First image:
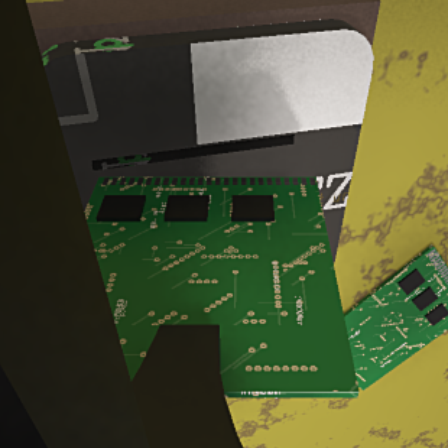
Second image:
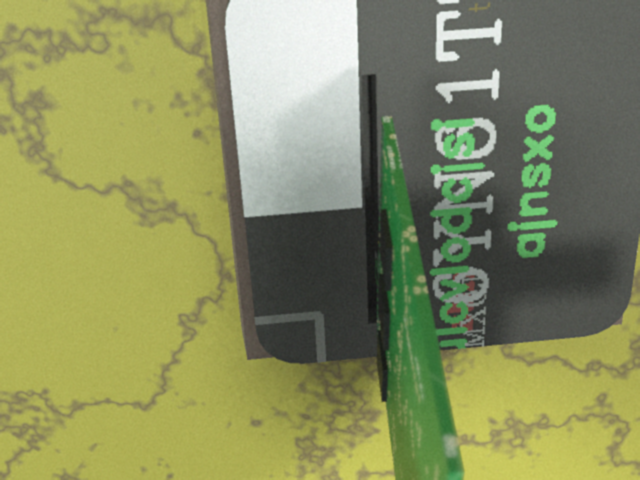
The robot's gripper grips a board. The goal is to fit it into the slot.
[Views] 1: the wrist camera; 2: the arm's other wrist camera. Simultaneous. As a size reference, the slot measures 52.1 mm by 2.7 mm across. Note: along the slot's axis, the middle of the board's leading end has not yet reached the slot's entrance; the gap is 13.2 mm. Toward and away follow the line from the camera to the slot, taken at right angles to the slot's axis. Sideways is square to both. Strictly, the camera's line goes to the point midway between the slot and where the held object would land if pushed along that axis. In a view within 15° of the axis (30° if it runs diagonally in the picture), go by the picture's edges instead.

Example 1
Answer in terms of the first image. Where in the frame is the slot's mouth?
(196, 152)
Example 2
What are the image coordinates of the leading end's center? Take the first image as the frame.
(207, 179)
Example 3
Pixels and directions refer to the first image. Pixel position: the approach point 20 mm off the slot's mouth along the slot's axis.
(214, 195)
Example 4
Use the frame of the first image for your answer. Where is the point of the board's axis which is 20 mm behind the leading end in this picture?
(202, 227)
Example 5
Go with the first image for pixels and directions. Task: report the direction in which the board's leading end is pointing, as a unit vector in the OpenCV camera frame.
[0.00, -0.73, 0.68]
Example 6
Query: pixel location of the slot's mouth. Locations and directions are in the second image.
(371, 208)
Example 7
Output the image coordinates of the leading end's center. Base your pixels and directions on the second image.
(383, 238)
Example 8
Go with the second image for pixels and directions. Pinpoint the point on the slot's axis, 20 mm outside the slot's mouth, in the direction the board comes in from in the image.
(389, 255)
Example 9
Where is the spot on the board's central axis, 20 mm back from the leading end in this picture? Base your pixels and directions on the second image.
(396, 321)
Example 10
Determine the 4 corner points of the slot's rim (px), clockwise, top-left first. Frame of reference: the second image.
(361, 74), (376, 73), (380, 322), (368, 323)
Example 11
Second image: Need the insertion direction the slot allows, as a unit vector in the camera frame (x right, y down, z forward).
[-0.09, -0.43, 0.90]
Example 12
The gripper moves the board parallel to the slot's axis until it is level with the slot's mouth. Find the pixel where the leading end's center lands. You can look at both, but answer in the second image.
(371, 208)
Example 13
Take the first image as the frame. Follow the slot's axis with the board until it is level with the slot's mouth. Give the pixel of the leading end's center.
(196, 152)
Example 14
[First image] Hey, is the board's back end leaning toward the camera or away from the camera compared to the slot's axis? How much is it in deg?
Toward, 8°
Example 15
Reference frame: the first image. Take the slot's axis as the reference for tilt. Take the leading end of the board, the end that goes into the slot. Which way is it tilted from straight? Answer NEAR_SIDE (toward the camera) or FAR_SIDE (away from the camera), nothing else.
FAR_SIDE
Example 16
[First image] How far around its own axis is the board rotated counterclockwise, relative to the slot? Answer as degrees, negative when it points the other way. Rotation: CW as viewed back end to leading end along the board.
0
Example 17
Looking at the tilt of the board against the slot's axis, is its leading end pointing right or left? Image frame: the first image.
Right
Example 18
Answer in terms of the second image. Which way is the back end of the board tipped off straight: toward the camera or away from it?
The back end is tipped away from the camera.
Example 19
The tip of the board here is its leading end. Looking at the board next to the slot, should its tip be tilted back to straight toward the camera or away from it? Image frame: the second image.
Its tip should be tilted back away from the camera.
